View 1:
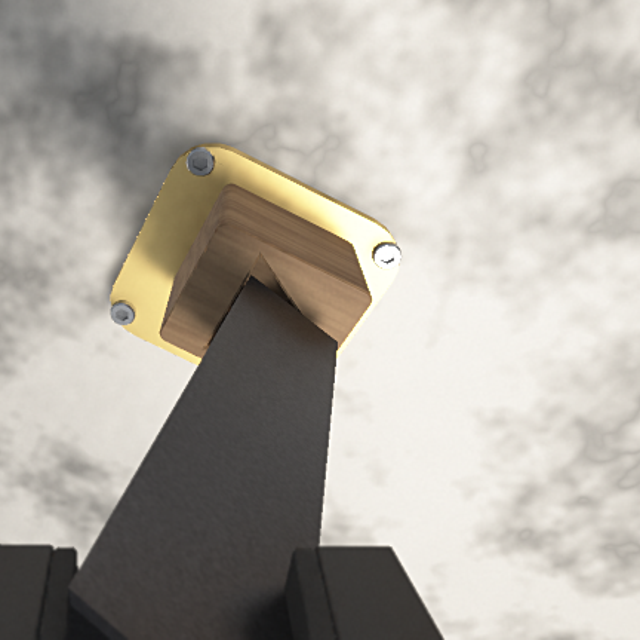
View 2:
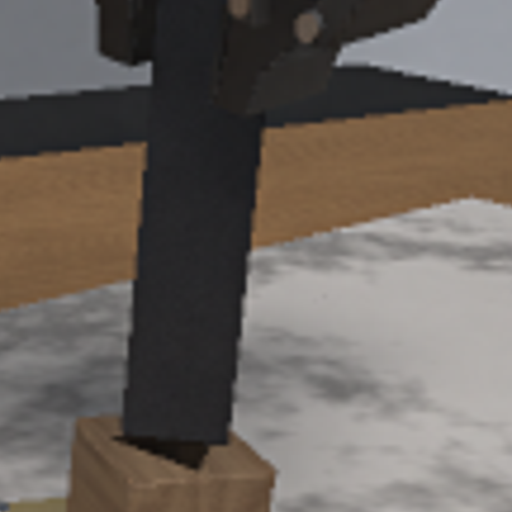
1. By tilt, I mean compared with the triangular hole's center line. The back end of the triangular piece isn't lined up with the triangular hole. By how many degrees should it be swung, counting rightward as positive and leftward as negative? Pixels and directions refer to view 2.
+2°

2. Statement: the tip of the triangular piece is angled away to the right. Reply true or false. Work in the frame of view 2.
true

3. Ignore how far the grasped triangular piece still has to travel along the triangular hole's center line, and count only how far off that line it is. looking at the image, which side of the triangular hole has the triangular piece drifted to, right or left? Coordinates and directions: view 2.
right

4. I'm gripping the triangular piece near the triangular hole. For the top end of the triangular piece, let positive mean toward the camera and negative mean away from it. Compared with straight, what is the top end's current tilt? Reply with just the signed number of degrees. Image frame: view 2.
-13

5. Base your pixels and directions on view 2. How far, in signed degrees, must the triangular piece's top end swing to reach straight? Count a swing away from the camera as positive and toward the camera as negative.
-13°

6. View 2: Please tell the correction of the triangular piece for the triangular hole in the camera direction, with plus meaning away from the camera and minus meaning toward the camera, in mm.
+2 mm

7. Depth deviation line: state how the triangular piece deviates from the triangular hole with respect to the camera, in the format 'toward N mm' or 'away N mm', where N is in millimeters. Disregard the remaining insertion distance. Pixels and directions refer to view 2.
toward 2 mm
